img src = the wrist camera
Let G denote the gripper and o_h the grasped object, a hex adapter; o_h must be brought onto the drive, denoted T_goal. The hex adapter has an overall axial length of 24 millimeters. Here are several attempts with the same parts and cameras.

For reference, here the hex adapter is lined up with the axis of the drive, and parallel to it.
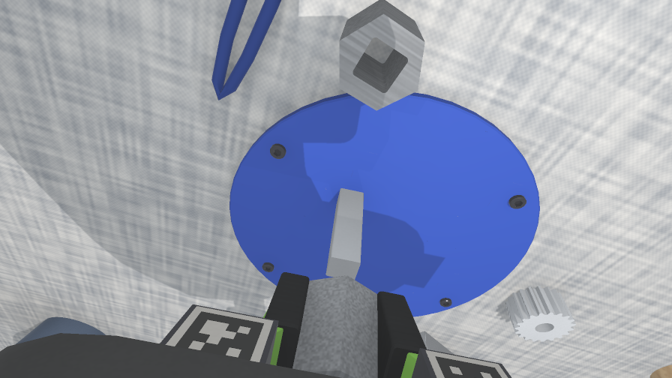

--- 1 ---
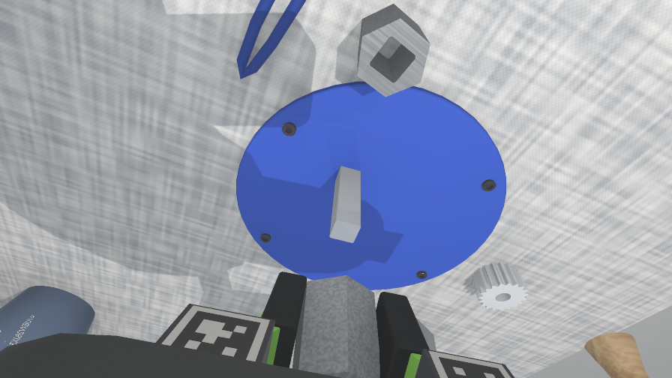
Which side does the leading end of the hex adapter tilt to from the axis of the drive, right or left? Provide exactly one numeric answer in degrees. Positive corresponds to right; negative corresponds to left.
-3

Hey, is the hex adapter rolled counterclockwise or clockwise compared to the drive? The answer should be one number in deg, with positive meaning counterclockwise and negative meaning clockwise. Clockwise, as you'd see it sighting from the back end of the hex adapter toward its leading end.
1

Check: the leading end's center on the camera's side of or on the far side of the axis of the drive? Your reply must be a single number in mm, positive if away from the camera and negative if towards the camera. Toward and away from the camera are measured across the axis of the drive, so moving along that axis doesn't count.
-3.7

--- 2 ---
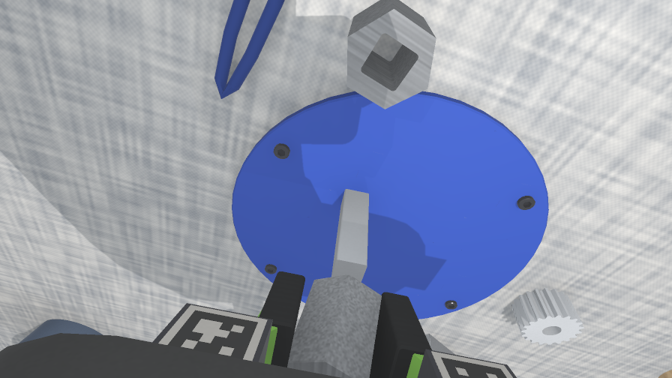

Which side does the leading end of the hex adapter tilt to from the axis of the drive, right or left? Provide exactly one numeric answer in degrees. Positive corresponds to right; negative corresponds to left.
8

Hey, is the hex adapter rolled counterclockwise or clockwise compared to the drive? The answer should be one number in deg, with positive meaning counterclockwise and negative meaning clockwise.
8

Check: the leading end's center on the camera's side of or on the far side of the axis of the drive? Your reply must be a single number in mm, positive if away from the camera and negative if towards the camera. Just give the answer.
1.8

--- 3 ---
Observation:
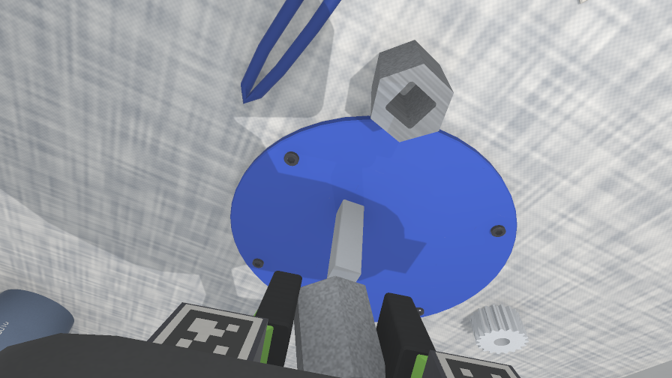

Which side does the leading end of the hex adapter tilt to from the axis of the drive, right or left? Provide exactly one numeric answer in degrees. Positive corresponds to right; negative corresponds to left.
-15

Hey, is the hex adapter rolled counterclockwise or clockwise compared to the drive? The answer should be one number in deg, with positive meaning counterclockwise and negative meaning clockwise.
9

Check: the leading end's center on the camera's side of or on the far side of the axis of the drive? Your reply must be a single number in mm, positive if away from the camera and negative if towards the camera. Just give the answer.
-10.1

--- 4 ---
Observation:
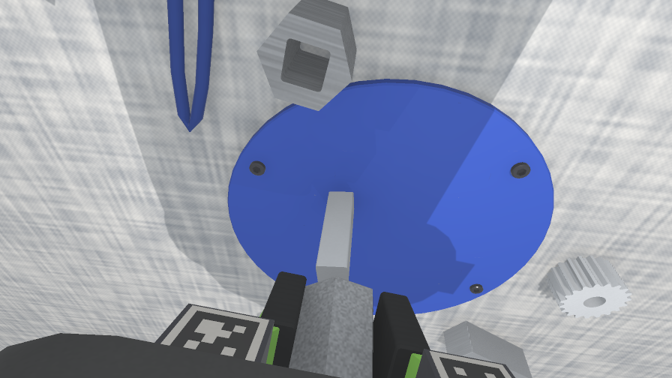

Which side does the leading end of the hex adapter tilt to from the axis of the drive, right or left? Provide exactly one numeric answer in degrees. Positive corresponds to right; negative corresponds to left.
0

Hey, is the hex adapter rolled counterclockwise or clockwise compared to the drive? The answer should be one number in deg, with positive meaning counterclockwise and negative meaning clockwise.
2

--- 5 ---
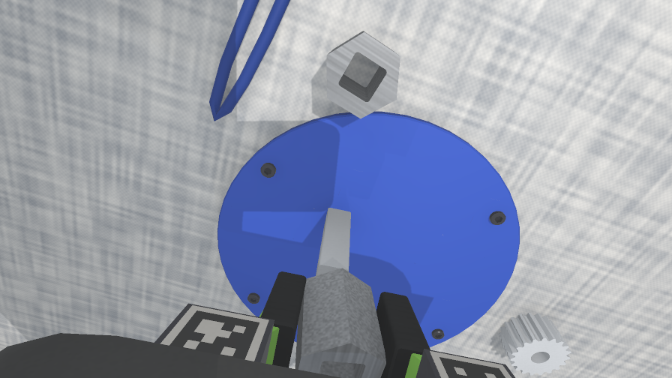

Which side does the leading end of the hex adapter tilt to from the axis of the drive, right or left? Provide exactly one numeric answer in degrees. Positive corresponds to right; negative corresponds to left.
-7

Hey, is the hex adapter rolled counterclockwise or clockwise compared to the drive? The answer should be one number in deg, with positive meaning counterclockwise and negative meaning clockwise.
0

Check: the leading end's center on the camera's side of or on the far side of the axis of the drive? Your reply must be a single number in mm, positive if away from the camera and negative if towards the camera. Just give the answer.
0.3

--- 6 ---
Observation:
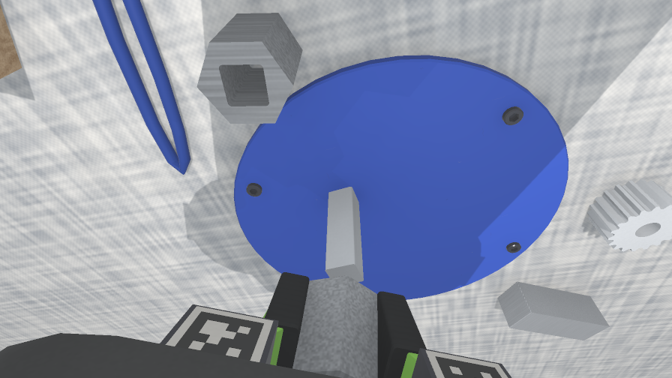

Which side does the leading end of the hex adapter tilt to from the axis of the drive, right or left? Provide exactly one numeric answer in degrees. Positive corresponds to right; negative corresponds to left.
5

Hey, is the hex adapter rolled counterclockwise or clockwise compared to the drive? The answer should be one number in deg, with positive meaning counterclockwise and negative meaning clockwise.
-30

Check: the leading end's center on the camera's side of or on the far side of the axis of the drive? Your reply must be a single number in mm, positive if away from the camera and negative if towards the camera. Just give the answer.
0.6
